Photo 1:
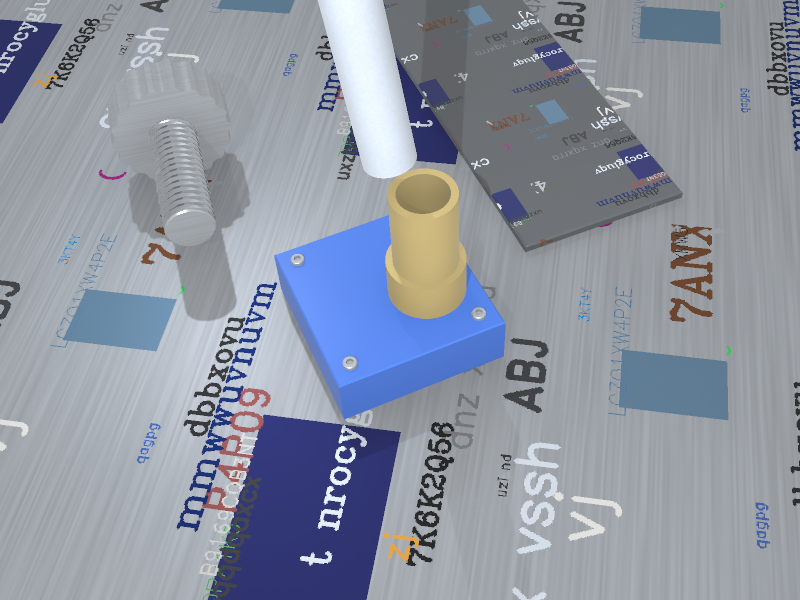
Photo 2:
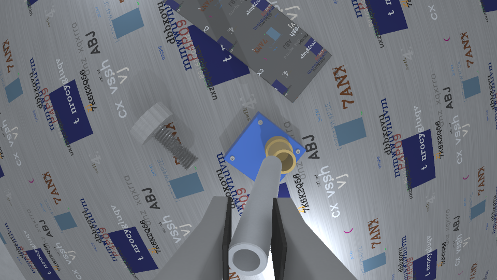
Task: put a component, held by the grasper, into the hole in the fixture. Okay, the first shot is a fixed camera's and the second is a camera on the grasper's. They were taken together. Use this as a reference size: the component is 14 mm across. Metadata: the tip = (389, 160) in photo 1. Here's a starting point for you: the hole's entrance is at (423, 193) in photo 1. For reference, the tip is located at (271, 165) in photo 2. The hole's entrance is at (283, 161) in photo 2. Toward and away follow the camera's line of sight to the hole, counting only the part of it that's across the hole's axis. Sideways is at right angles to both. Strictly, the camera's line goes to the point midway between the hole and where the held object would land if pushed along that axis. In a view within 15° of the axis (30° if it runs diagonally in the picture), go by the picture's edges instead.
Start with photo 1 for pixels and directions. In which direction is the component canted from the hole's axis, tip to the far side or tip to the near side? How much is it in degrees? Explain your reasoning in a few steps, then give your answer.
Tip at (389, 160)
30 mm back along its center line: (365, 59)
If it were straight, that would be at (382, 65)
The difference has a component of 7.8 px to the far side
At about 2.76 px/mm, that's 7.8 / 2.76 = 2.8 mm
Its back end leans asin(2.8 / 30) = 5° that way, so its tip points to the near side
Answer: Near side, 5°
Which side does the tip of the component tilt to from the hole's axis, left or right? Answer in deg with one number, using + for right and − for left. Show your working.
Tip at (389, 160)
30 mm back along its center line: (365, 59)
If it were straight, that would be at (382, 65)
The difference has a component of 17.4 px left
At about 4.33 px/mm, that's 17.4 / 4.33 = 4.0 mm
Its back end leans asin(4.0 / 30) = 8° that way, so its tip points right
Answer: 8
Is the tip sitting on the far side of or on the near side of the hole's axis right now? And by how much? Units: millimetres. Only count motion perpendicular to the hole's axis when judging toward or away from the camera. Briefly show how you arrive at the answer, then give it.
Photo 1: tip at (389, 160), hole at (423, 193)
Photo 2: tip at (271, 165), hole at (283, 161)
Let g be the gap along the axis, d the offset away from photo 1's camera, and s the offset to the right in photo 1
s ≈ -8.0 mm
In photo 1 it looks 8.8 mm out along the axis: 0.7 g + 0.71 d + 0.02 s = 8.8
In photo 2 it looks -1.1 mm out along the axis: 0.32 g - 0.94 d - 0.1 s = -1.1
Solving: g = 8.0 mm, d = 4.7 mm
Answer: Far side, 4.7 mm
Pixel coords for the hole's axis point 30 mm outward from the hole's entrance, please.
(419, 102)
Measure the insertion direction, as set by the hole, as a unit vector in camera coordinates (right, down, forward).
[0.04, 0.62, 0.78]
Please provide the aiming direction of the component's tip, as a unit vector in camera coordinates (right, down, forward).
[0.18, 0.68, 0.71]
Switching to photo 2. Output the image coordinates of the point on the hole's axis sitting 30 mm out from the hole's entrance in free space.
(289, 176)
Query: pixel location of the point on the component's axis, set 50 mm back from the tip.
(264, 193)
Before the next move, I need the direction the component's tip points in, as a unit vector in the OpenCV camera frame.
[0.15, -0.20, 0.97]
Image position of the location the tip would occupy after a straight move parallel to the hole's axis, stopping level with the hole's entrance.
(270, 162)
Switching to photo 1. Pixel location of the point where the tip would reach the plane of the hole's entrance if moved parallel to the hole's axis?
(391, 182)
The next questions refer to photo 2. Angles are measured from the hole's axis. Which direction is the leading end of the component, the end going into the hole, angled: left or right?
right
